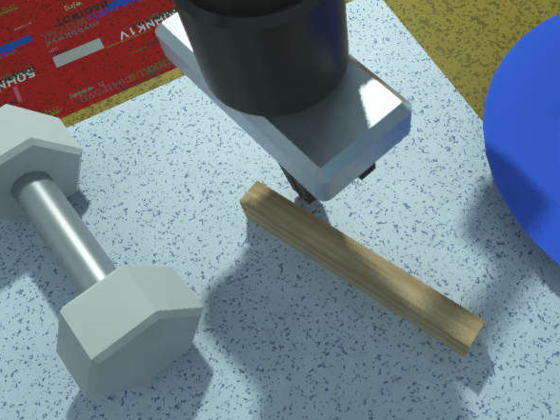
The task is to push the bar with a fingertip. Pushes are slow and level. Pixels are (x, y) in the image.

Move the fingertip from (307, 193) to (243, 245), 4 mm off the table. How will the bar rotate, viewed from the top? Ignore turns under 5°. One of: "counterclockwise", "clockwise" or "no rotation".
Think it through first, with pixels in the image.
In the image, it goes mostly left.
The center of mass is at (356, 265). Projected to the push's height, it's at (357, 269).
The push's line passes above the center of mass.
Pushing left, above the center of mass, turns it counterclockwise.
Answer: counterclockwise
